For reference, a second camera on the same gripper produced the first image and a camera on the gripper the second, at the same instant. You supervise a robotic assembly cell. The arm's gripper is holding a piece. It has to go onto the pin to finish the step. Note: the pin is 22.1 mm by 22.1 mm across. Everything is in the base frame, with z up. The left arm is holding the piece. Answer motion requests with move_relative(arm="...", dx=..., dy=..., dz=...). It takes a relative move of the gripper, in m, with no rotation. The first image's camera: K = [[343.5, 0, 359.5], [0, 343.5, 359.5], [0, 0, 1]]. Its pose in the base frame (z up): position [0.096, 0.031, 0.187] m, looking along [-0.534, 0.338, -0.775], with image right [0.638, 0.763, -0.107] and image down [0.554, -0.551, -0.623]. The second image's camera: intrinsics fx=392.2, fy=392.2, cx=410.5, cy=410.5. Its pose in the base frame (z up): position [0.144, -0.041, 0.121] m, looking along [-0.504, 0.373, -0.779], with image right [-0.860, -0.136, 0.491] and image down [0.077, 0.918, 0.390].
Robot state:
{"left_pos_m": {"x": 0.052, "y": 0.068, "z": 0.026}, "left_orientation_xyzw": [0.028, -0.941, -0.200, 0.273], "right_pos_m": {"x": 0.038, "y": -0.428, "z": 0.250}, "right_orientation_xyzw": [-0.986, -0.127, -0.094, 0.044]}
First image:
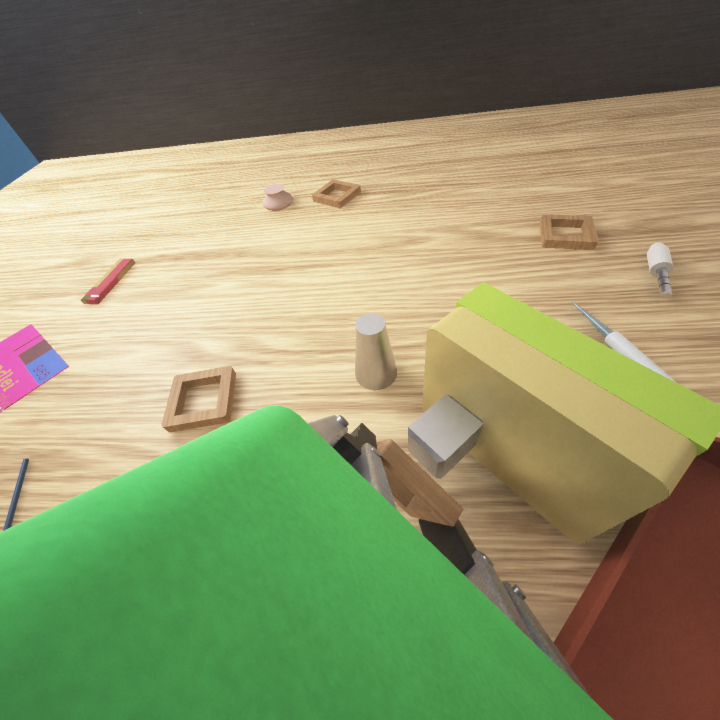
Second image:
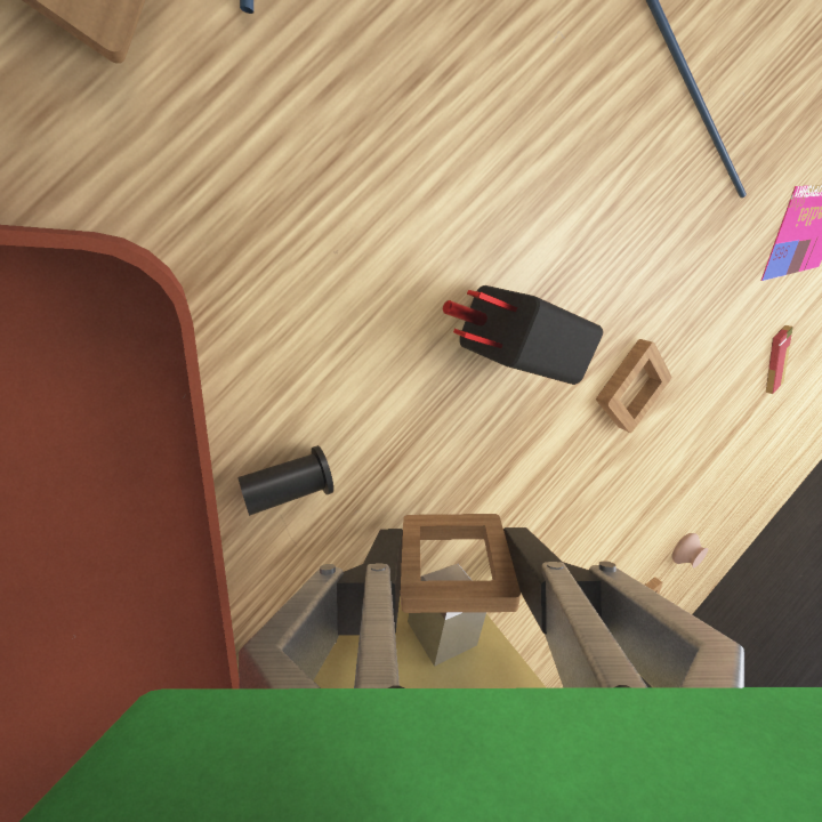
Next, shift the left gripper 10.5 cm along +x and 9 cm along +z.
move_relative(arm="left", dx=0.105, dy=0.000, dz=0.090)

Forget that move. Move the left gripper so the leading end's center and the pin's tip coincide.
move_relative(arm="left", dx=-0.002, dy=0.011, dz=0.000)

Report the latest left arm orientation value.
[0.028, -0.941, -0.200, 0.273]
